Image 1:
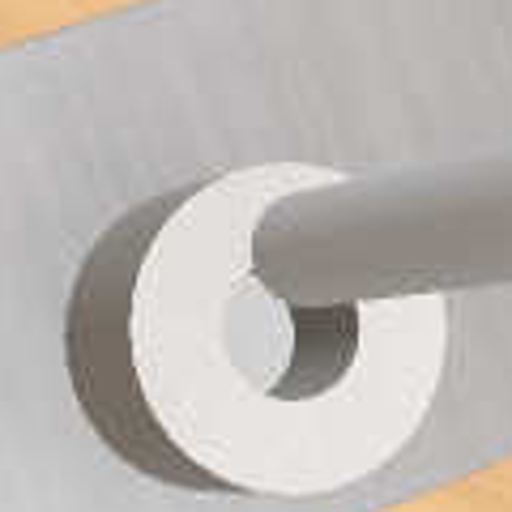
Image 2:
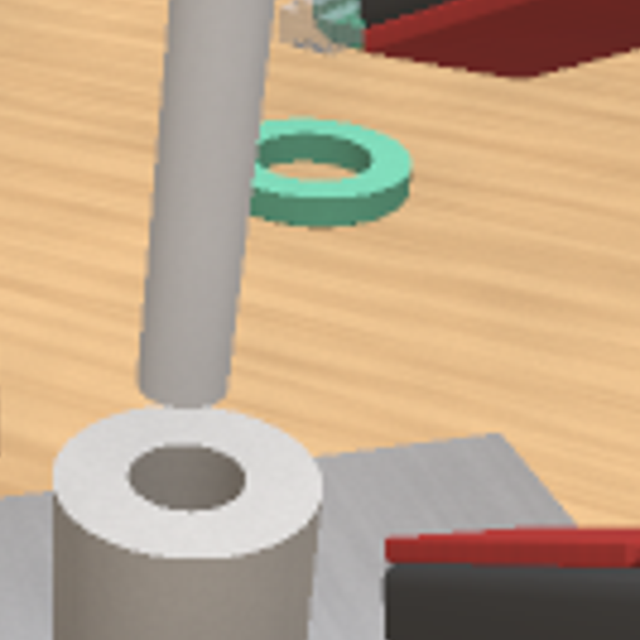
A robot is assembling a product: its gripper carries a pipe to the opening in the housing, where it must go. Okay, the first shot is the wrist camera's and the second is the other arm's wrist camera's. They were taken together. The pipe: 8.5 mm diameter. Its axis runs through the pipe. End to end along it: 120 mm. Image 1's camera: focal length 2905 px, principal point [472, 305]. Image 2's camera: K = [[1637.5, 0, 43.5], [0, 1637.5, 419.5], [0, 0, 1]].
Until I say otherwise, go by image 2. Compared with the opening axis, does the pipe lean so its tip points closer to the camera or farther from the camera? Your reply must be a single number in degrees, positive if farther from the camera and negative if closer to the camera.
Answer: 0.1

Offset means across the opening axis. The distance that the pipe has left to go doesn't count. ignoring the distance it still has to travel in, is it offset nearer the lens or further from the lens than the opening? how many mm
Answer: further from the lens, 5 mm

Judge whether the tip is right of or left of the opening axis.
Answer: Left

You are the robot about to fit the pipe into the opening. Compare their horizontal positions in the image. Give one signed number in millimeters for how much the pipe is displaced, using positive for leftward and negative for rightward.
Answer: +1 mm

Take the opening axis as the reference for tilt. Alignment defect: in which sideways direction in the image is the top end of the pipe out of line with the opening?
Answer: Right

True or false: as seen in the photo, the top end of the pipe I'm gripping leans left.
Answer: False
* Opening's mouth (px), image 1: [291, 328]
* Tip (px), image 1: [306, 249]
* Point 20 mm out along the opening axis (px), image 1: [386, 316]
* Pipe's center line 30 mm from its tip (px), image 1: [483, 218]
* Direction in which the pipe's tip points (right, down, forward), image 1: [-0.42, 0.05, 0.90]
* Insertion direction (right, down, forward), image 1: [-0.38, 0.05, 0.92]
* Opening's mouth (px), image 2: [186, 476]
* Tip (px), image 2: [182, 384]
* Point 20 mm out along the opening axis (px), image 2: [196, 283]
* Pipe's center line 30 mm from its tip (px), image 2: [214, 74]
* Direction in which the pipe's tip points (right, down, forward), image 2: [-0.04, 0.84, 0.54]
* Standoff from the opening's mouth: 7 mm
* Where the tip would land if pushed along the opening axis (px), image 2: [179, 443]
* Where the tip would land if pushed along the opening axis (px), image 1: [277, 255]
